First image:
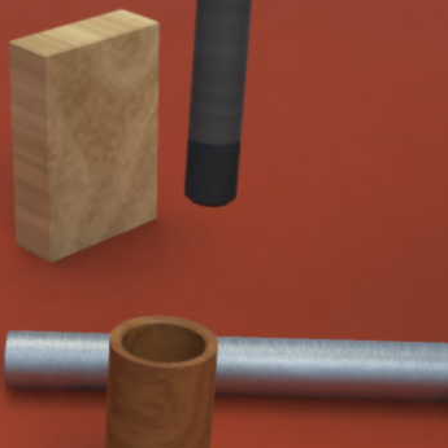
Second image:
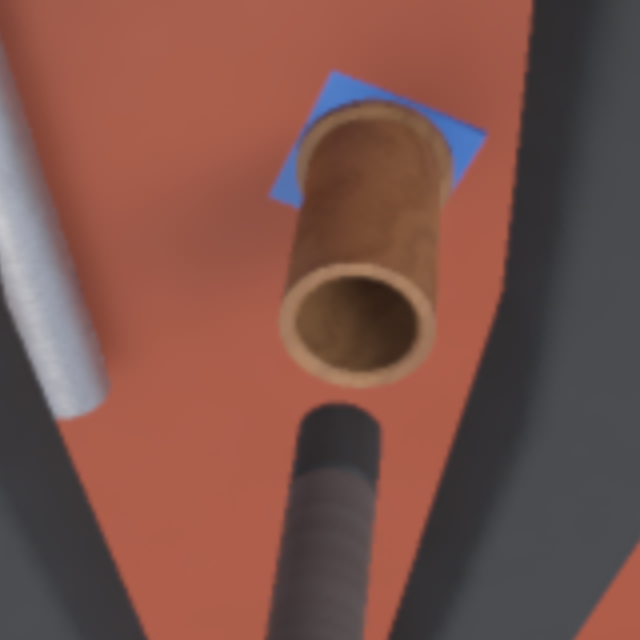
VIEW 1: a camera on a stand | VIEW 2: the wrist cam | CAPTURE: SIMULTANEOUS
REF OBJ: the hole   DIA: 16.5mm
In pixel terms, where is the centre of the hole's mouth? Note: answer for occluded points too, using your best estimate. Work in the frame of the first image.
[163, 340]

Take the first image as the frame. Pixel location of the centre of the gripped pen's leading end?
[209, 199]

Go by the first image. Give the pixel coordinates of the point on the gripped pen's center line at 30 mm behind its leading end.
[221, 43]

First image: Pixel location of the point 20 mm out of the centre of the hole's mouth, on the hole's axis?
[169, 247]

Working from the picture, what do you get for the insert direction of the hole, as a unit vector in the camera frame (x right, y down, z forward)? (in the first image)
[-0.05, 0.93, 0.35]

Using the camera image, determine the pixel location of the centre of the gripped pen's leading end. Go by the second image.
[341, 429]

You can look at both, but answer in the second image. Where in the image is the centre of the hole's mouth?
[357, 327]

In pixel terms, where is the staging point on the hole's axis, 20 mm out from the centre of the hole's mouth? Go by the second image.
[347, 418]

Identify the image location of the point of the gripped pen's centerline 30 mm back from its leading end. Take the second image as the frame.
[316, 619]

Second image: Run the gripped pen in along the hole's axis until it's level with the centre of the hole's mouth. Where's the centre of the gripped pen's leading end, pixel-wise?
[357, 285]

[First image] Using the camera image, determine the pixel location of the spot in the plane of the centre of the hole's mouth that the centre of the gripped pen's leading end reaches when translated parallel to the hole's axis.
[199, 344]

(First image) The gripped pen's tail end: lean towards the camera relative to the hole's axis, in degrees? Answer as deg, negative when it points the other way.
-1

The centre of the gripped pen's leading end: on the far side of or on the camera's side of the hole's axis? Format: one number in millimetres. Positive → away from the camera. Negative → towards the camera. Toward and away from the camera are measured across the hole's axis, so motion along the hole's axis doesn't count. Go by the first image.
-0.7
